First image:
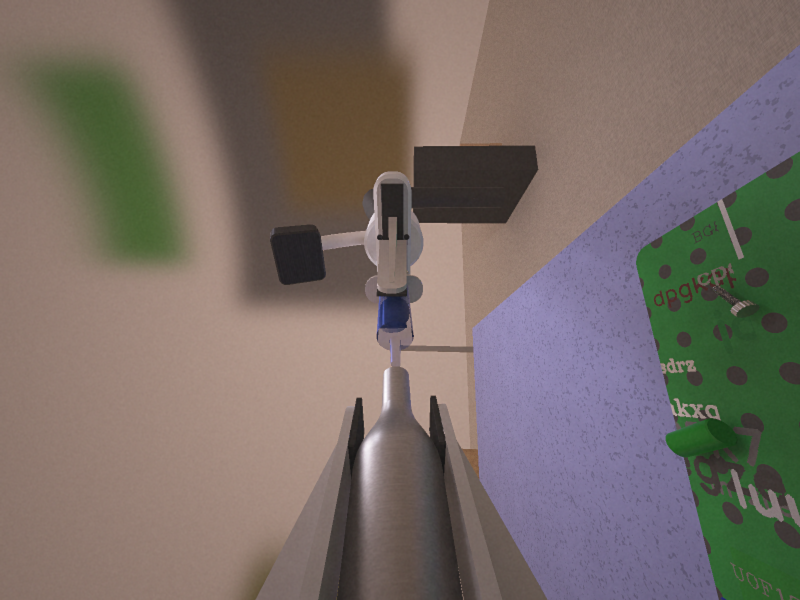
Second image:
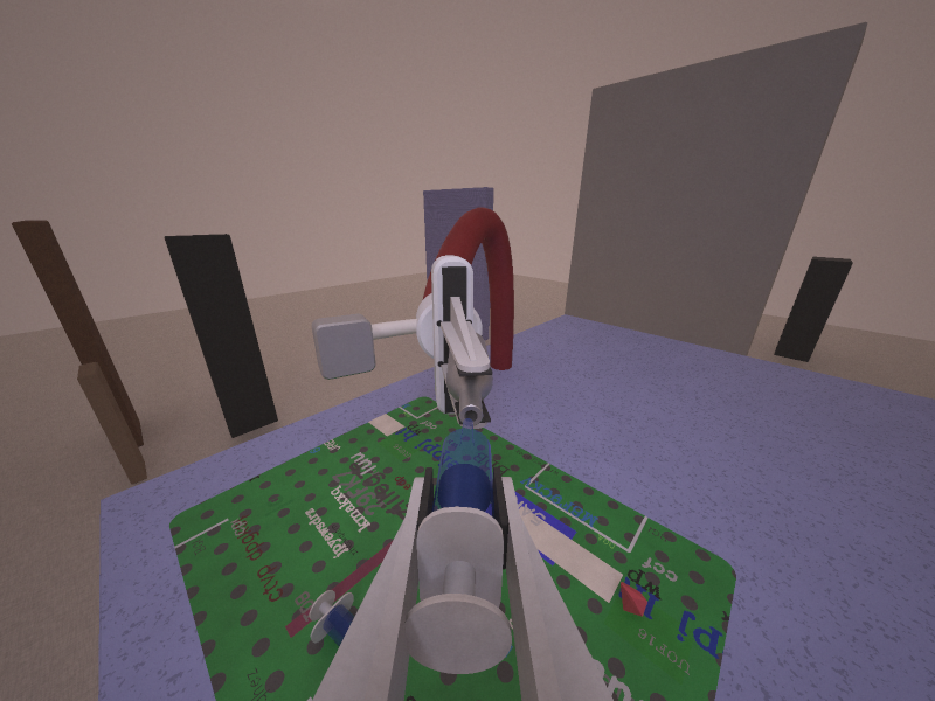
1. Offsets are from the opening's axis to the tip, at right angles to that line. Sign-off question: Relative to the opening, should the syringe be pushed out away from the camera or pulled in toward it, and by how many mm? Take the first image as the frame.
Out away from the camera, 1.5 mm
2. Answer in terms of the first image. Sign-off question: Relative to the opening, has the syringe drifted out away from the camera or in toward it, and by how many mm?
In toward the camera, 1.5 mm
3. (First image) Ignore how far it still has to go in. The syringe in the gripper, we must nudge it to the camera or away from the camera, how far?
Away from the camera, 1.5 mm.
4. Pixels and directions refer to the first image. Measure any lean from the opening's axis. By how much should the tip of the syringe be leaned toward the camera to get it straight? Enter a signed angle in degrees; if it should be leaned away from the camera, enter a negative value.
2.4°
